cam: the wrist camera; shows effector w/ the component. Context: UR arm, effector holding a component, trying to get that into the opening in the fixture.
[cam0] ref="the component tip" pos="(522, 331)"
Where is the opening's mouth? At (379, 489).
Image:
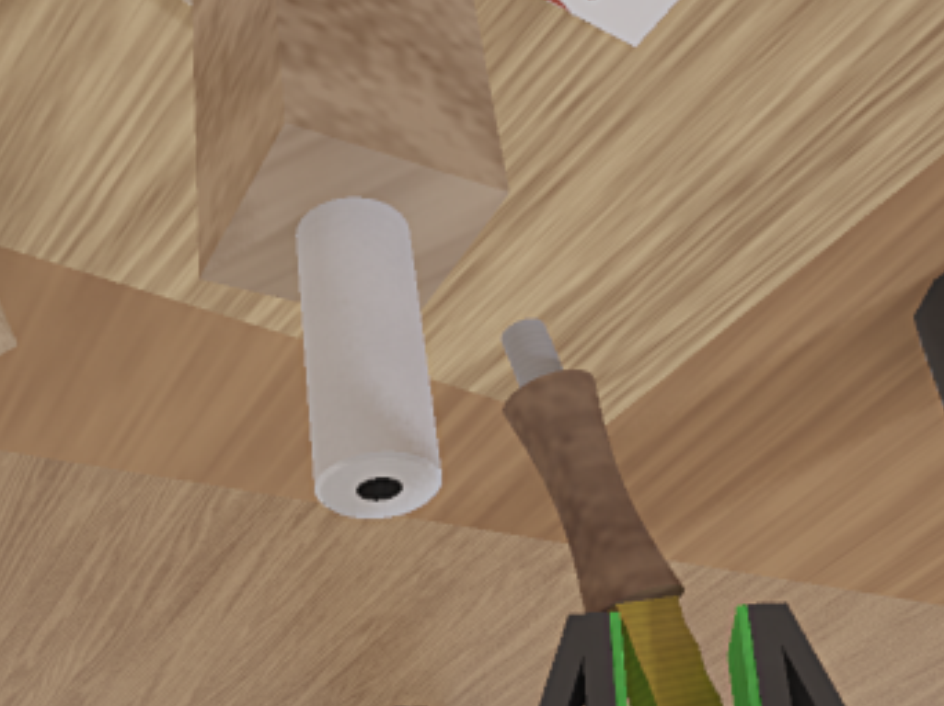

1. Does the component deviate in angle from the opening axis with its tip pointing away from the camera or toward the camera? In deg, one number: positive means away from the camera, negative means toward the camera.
-6.6

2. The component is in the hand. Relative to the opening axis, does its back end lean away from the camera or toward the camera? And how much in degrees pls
away, 6.6°

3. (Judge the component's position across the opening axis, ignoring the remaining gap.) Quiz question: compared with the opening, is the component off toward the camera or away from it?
Toward it

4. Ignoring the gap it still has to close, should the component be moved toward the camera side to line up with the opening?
No

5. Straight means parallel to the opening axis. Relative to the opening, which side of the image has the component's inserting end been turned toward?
Left

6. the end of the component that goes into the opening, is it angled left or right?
left

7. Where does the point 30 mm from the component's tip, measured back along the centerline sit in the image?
(671, 695)

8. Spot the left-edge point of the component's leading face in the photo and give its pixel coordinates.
(500, 338)

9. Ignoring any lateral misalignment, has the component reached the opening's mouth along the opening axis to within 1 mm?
yes

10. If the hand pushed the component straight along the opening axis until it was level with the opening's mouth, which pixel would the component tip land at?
(521, 325)
